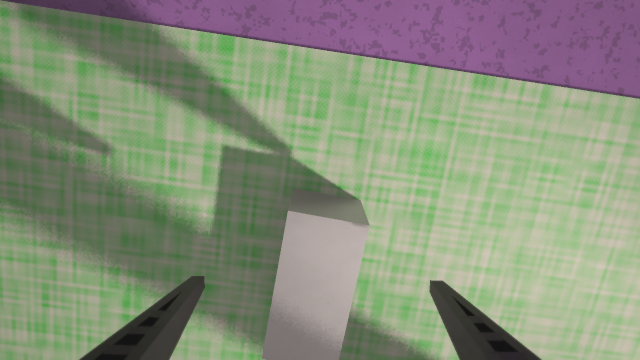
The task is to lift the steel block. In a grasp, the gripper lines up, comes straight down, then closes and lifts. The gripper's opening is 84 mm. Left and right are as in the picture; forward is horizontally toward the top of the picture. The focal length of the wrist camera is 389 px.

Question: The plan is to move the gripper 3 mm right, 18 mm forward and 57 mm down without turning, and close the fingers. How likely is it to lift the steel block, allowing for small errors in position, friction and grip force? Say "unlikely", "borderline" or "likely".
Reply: borderline

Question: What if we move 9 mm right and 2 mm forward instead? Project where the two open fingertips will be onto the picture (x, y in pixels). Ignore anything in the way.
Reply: [228, 276] and [454, 280]

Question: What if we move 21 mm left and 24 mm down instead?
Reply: [171, 255] and [365, 259]
